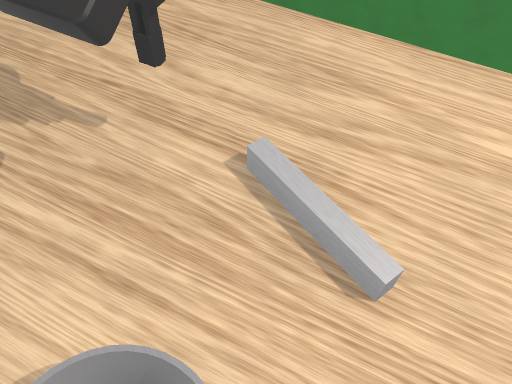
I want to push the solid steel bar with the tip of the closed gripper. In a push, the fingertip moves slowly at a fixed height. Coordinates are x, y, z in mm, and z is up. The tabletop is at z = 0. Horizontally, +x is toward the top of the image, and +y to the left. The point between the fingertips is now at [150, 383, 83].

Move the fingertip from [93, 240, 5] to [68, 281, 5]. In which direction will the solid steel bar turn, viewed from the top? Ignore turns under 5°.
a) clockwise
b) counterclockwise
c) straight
b
